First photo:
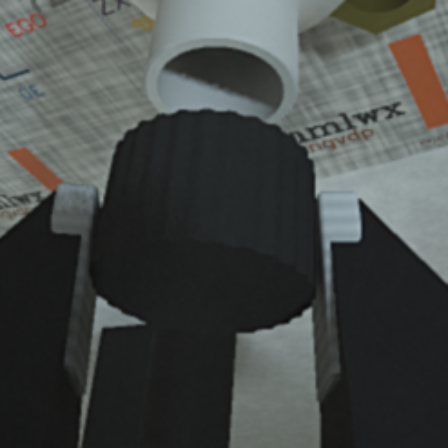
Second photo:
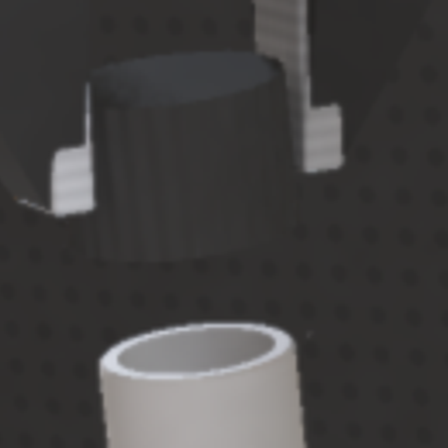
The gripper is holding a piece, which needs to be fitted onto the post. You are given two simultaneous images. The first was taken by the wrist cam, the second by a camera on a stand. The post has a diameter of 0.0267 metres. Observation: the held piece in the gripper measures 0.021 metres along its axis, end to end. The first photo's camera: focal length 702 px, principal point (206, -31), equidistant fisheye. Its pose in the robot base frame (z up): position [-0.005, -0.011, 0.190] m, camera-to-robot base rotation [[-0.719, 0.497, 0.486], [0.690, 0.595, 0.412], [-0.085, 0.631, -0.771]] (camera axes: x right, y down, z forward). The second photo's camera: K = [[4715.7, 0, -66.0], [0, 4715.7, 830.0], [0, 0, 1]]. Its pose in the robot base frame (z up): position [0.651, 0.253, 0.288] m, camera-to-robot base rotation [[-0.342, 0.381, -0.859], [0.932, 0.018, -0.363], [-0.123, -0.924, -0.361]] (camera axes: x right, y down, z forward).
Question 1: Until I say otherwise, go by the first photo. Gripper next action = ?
It's lined up and straight, so push it straight on.
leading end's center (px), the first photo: (213, 172)
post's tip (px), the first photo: (220, 91)
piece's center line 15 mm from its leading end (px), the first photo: (204, 257)
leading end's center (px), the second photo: (184, 230)
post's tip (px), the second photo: (196, 350)
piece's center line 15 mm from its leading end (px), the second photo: (172, 121)
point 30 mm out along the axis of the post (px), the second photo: (173, 135)
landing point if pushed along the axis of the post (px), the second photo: (197, 350)
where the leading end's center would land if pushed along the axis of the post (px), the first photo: (221, 91)

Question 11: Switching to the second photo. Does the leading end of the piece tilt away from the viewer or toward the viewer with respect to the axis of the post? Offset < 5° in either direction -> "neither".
neither
